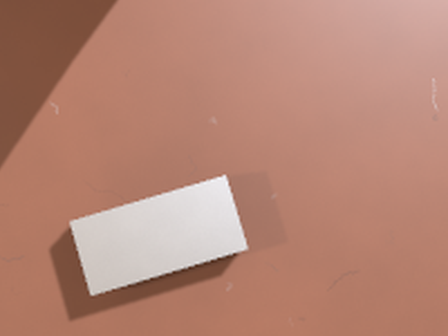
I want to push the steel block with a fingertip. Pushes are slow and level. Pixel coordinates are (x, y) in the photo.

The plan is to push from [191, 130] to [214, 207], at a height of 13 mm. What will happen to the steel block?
It slides, and turns clockwise by about 25° (seen from above).
